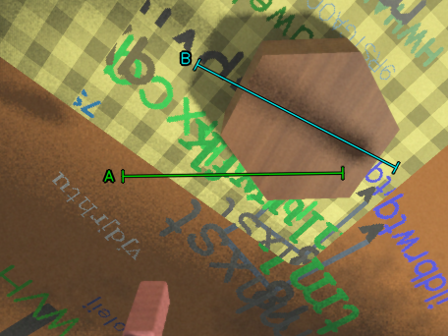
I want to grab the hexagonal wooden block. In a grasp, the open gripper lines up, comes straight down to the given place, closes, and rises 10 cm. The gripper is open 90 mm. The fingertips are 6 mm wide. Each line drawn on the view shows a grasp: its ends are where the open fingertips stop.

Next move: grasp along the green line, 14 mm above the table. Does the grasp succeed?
No.
